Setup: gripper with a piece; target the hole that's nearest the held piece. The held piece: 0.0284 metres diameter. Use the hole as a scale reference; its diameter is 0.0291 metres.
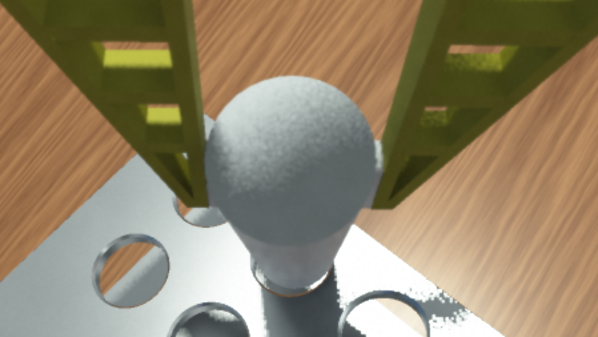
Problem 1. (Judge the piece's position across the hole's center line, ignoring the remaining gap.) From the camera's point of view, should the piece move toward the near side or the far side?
Toward the far side.
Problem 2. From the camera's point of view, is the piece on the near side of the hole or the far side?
The near side.
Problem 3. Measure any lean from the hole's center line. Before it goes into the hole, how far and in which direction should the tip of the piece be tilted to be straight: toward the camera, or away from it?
20.2° toward the camera
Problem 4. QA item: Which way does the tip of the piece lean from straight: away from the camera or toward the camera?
The tip leans 20.2° away from the camera.
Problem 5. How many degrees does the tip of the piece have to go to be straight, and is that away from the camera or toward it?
20.2°, toward the camera
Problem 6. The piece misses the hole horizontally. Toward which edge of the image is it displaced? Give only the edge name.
right
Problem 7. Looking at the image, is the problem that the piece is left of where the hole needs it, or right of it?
It's right of it.
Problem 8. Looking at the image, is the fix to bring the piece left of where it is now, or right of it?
The fix is to bring it left.
